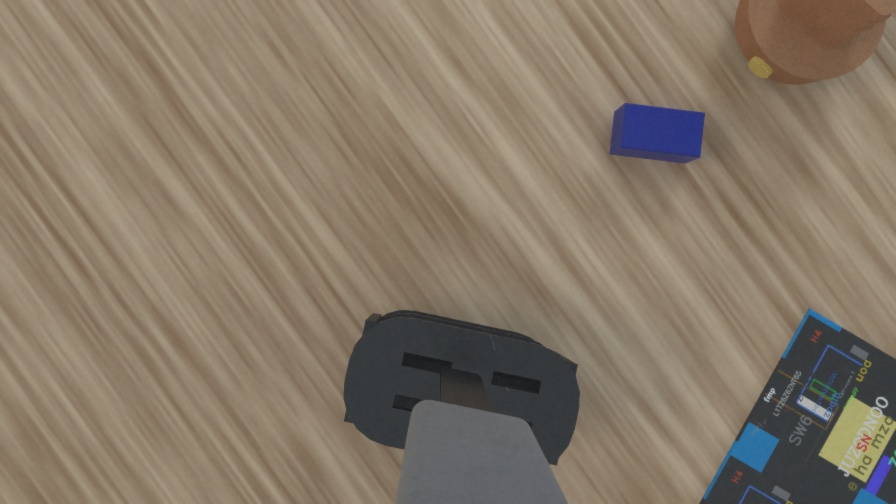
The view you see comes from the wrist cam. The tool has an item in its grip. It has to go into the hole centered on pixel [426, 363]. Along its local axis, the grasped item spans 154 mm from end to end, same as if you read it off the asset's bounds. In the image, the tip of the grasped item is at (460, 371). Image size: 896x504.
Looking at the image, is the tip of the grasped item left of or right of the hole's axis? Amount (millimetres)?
9.4 mm right
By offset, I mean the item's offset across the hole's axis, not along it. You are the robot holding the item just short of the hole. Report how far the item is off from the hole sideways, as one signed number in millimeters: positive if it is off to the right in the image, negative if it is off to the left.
+9.4 mm
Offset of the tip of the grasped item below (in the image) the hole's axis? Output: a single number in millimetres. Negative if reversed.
1.6
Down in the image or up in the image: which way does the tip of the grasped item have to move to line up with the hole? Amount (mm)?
1.6 mm up
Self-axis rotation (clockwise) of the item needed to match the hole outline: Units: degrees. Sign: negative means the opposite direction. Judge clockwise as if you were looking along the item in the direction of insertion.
0
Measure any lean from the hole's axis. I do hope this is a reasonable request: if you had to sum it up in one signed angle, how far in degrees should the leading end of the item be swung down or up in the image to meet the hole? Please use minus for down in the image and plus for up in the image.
-2°
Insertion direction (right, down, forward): [-0.04, 0.02, 1.00]
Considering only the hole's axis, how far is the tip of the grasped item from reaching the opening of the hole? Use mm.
Can't tell exactly when looking along the axis: roughly 0 to 22 mm. A side view would settle it.
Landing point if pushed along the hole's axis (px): (459, 369)
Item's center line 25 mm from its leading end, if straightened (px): (465, 383)
